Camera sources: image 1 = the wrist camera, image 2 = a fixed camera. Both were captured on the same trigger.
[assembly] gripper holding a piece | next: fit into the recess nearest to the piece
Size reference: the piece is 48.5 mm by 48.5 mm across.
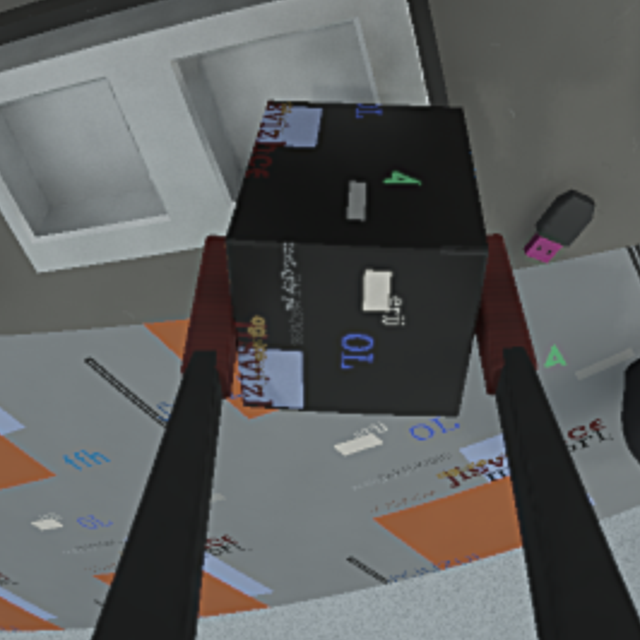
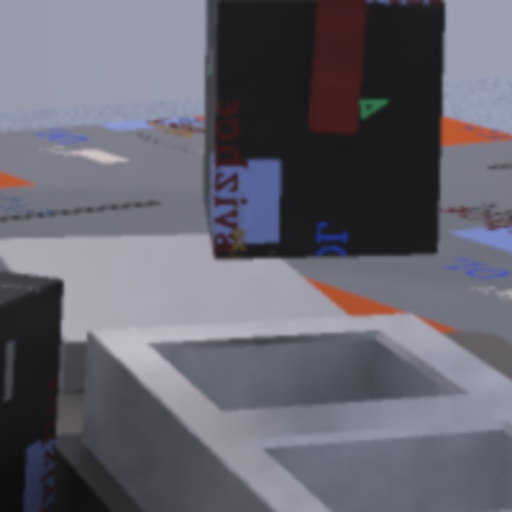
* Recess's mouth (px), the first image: [287, 121]
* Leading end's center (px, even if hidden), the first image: [362, 184]
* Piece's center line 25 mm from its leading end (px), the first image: [359, 242]
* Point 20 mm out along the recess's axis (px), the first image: [283, 159]
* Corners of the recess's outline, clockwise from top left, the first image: [176, 63], [353, 22], [392, 174], [232, 205]
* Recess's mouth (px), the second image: [305, 368]
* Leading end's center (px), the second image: [317, 227]
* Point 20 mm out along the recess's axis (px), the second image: [311, 279]
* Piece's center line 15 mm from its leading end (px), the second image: [318, 164]
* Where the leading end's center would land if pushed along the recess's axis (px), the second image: [310, 342]
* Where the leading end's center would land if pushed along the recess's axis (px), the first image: [360, 130]
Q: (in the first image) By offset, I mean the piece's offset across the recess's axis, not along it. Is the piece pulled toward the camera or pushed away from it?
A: pushed
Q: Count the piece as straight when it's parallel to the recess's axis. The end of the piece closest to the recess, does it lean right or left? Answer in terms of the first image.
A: It leans right.
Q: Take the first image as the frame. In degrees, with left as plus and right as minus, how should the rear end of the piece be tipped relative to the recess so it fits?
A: -3°
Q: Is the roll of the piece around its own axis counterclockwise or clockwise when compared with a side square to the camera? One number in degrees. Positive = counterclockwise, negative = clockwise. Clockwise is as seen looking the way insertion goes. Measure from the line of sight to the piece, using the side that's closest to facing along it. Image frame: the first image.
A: 1
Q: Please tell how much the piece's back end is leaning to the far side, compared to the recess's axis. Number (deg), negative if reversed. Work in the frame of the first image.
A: -2
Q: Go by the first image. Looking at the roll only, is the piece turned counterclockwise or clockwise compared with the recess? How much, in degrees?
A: 14 degrees clockwise
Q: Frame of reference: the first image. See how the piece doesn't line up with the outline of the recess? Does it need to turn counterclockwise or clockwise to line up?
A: counterclockwise
